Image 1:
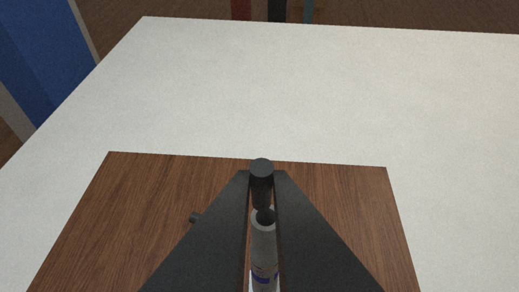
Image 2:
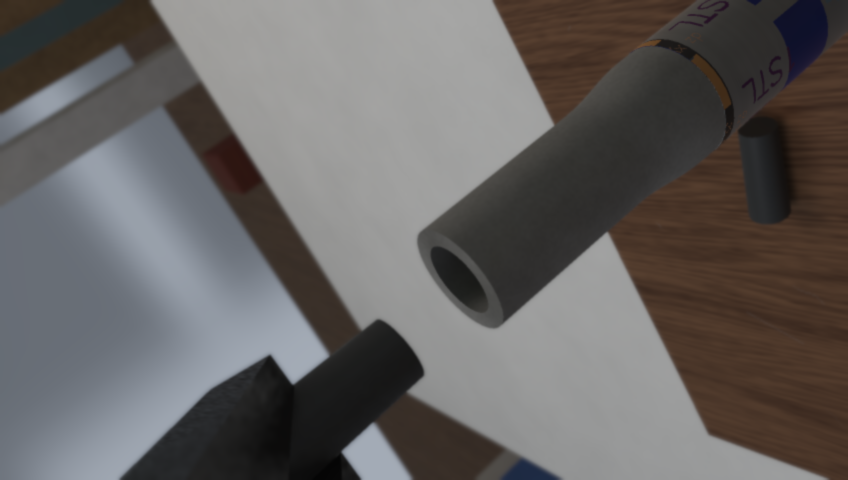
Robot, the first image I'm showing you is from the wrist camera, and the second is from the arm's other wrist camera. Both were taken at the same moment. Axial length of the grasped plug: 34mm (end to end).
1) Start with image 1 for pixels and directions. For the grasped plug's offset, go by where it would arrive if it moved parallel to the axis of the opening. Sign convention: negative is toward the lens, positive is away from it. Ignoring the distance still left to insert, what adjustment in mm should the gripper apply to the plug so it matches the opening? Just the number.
-1
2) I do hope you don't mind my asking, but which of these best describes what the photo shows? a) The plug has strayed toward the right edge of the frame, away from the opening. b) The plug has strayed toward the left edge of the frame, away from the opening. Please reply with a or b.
b
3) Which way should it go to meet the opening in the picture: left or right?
Right
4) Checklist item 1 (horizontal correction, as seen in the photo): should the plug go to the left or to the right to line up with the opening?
Right
